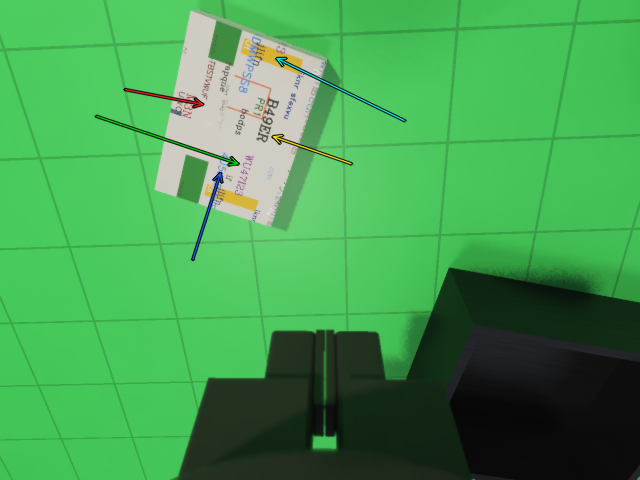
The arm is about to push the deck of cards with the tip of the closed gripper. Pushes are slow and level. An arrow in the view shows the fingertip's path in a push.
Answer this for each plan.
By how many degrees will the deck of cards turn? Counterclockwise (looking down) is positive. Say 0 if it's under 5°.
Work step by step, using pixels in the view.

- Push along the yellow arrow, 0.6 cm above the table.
Center of mass: (238, 125)
Path: (351, 163) to (273, 136)
The line of the push goes through the center of mass.
That leaves almost no lever to turn it.
Answer: 0
